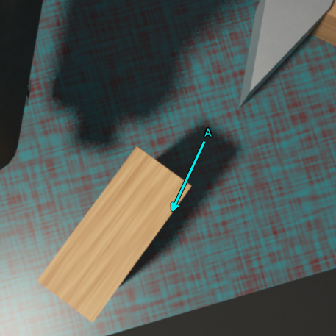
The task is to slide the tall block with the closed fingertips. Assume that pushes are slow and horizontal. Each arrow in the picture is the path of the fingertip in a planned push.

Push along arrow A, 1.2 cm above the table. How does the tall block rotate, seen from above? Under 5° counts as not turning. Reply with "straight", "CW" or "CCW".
CW
